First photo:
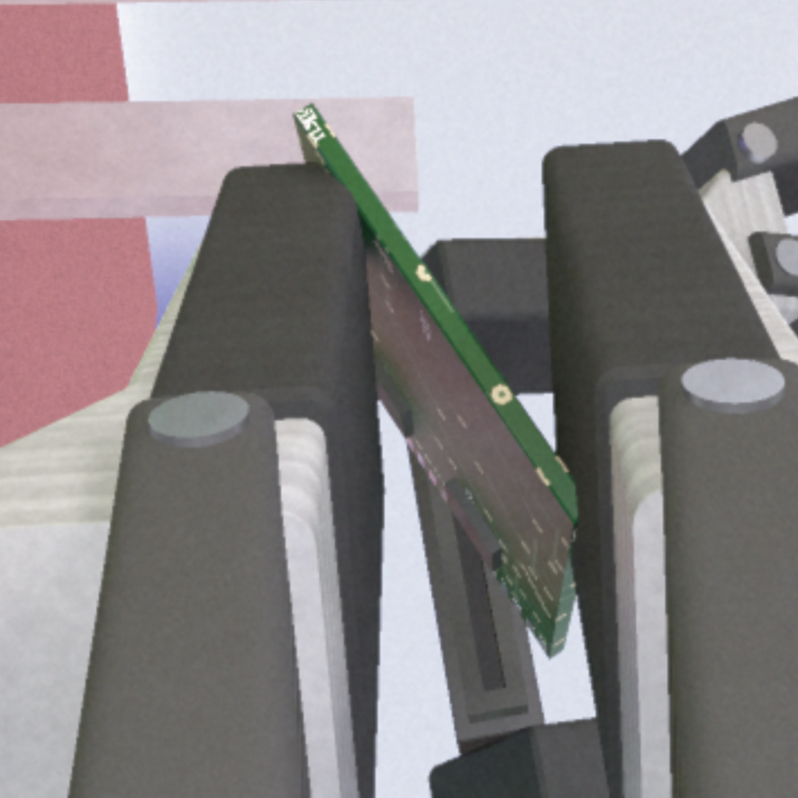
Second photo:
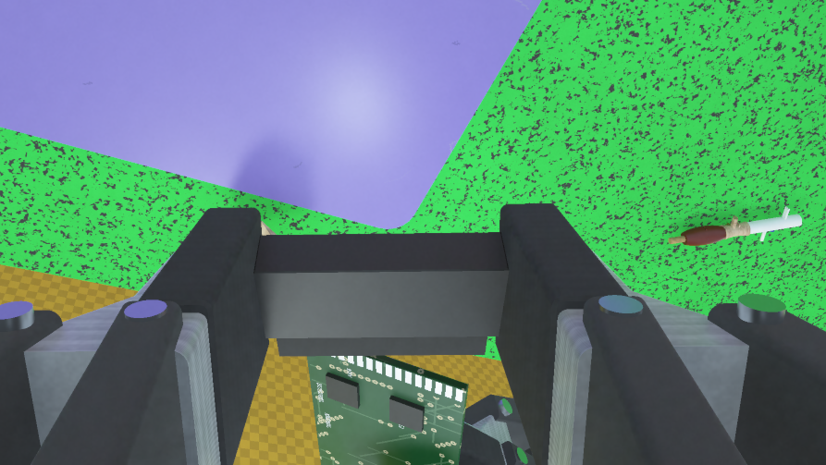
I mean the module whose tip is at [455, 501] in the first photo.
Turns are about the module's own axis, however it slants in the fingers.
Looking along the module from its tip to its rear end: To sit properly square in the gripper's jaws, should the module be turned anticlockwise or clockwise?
anticlockwise
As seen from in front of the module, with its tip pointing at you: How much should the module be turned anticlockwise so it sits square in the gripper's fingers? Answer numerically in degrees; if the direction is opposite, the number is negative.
29.7
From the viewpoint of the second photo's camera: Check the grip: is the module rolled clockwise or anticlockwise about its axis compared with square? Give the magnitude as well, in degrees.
clockwise, 29.7 degrees
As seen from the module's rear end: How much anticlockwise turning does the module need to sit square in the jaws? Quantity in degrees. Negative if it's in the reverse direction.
-29.7
